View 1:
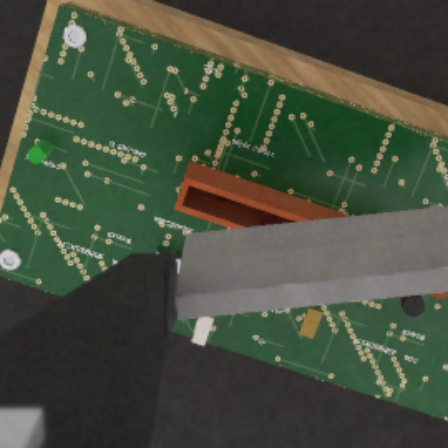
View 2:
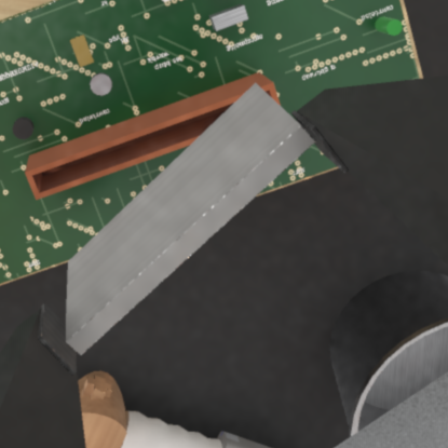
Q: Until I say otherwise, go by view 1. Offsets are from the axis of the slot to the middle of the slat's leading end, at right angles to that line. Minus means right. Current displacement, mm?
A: -4.2 mm
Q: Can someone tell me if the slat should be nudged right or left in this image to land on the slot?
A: It should be nudged left.
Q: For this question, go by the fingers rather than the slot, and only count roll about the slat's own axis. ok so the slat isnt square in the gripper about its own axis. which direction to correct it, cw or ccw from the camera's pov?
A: cw
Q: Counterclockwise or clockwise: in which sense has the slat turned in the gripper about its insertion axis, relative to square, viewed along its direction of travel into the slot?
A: Counterclockwise
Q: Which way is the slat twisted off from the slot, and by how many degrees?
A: Counterclockwise, 25°
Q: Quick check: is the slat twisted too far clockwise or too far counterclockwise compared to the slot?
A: counterclockwise
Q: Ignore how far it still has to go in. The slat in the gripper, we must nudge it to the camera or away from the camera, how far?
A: Away from the camera, 5.5 mm.
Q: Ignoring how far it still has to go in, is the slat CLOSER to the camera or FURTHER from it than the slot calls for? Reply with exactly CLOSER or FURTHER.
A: CLOSER
